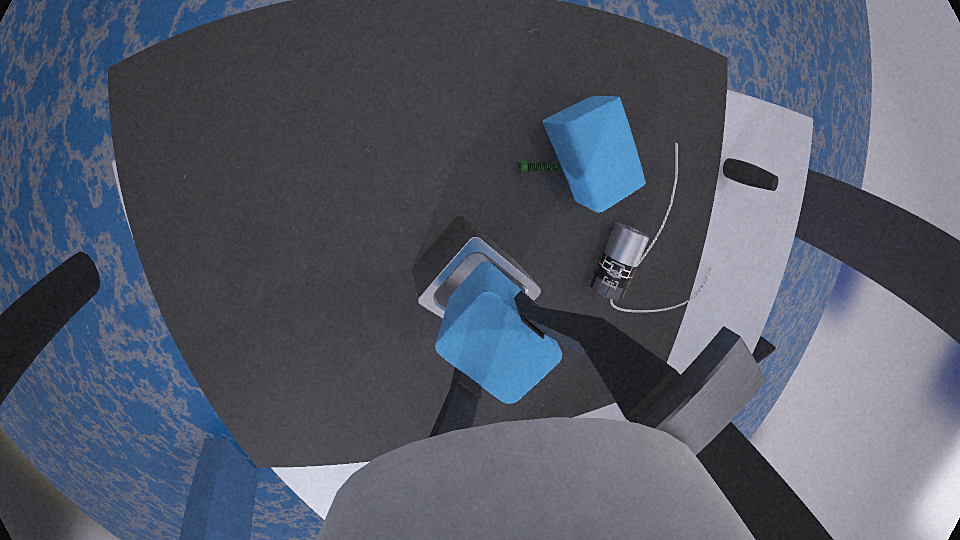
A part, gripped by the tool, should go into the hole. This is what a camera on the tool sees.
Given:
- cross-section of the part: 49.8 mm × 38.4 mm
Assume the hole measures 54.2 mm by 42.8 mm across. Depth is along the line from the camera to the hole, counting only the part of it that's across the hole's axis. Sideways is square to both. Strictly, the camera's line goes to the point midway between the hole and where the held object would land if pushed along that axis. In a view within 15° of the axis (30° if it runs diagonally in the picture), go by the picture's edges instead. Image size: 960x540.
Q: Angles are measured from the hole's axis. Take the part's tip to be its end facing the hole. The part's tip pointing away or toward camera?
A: away
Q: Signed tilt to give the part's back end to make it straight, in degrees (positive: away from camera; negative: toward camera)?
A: +20°
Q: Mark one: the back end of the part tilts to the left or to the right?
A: left
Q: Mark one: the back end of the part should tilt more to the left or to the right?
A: right
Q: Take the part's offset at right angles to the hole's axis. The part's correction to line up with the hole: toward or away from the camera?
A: Toward
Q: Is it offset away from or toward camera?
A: Away
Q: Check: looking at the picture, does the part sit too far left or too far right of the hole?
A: Too far right
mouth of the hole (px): (482,296)
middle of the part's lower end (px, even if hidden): (493,304)
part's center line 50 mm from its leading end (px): (497,336)
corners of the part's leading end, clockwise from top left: (484,258), (540,307), (502,346), (446,301)
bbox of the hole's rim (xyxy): [430, 249, 530, 336]
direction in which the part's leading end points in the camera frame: [0.00, -0.21, 0.98]
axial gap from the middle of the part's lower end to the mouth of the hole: 8.8 mm
